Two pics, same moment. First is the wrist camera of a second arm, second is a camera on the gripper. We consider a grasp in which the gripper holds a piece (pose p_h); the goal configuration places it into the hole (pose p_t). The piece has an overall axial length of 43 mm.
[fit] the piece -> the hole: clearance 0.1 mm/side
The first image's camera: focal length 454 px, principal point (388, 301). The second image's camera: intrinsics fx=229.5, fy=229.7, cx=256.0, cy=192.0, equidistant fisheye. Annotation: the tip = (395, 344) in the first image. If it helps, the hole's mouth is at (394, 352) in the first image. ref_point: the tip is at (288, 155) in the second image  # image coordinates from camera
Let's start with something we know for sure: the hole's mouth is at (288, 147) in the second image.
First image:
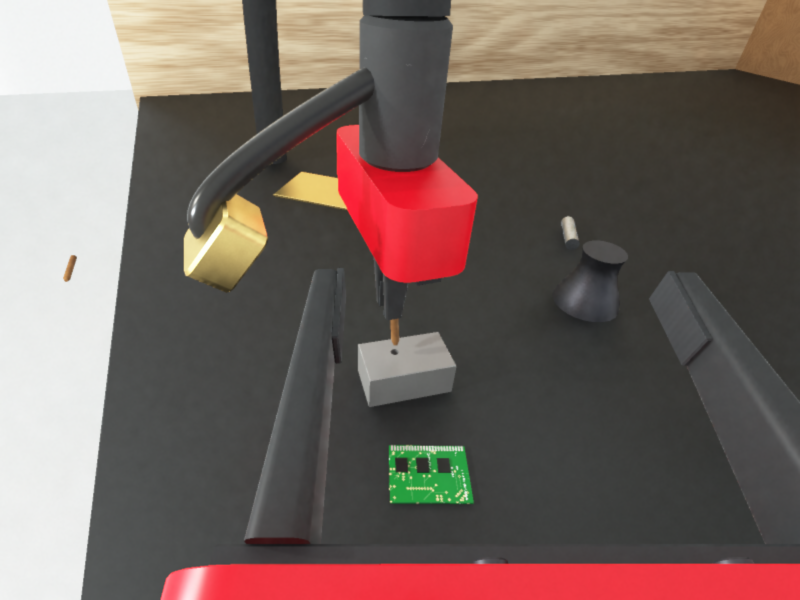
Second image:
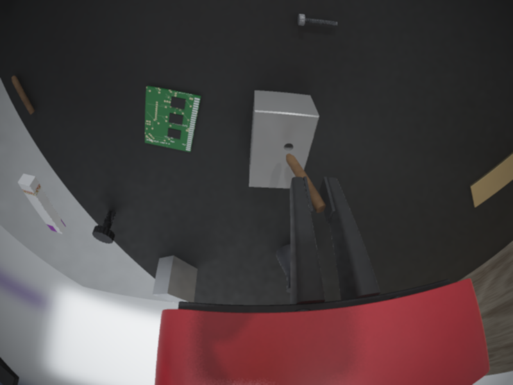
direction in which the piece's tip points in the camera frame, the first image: [0.05, 0.93, 0.36]
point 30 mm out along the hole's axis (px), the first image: (397, 322)
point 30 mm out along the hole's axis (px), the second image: (294, 180)
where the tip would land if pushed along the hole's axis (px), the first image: (394, 353)
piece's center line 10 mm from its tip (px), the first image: (394, 332)
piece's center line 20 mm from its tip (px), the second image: (302, 177)
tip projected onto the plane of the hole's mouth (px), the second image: (286, 146)

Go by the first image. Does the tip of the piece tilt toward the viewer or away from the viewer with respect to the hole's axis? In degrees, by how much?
17.1 degrees toward

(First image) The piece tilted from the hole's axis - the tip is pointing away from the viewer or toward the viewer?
toward

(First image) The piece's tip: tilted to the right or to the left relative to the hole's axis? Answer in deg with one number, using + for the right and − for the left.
6.4

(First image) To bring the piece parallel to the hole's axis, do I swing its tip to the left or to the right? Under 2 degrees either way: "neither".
left

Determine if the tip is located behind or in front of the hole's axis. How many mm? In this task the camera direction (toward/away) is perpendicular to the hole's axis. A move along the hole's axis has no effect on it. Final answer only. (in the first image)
1 mm in front

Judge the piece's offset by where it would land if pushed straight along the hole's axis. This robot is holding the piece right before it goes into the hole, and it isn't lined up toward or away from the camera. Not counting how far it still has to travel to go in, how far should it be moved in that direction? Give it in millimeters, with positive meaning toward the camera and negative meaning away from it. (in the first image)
-1 mm
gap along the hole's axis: 9 mm

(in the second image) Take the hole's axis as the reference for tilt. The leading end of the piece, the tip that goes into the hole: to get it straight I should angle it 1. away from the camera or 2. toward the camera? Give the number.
1
